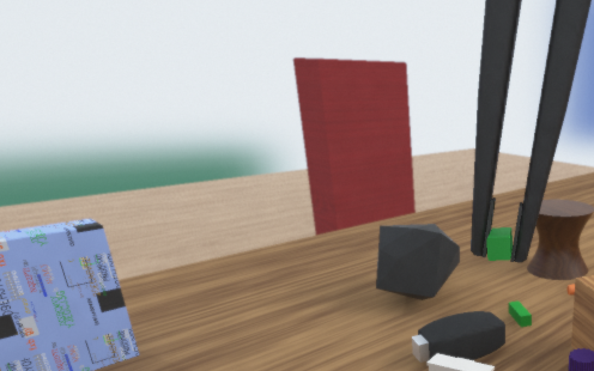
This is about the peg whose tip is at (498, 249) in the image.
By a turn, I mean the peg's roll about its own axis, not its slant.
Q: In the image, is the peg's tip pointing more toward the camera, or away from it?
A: Toward
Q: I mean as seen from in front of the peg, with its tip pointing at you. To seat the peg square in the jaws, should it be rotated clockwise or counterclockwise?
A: Clockwise
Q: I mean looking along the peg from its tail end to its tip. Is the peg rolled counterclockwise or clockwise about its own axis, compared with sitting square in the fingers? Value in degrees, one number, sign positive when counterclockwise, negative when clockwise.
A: -12
